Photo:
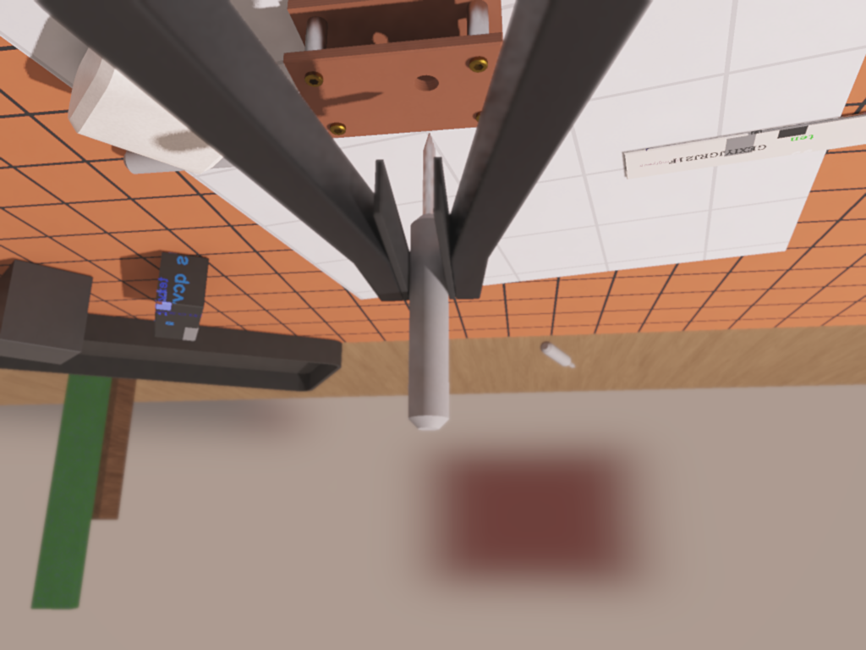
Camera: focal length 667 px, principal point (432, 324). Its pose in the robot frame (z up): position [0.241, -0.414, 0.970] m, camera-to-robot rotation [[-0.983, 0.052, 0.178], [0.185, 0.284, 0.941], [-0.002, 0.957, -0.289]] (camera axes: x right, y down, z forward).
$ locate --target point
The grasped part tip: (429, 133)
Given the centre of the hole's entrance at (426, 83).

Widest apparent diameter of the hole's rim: 25 px
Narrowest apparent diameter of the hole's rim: 16 px
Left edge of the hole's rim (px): (413, 83)
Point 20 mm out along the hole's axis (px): (425, 159)
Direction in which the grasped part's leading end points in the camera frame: [0.00, -0.96, 0.29]
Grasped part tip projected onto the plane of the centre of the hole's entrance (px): (429, 84)

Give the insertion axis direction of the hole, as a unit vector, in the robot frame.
[0.00, 0.00, -1.00]

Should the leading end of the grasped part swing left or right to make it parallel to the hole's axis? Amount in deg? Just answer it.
0.0°

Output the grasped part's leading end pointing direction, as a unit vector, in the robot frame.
[0.00, 0.00, -1.00]

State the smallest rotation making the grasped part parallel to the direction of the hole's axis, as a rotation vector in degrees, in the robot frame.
[0, 0, 0]

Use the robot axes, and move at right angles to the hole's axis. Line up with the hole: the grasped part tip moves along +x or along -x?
+x
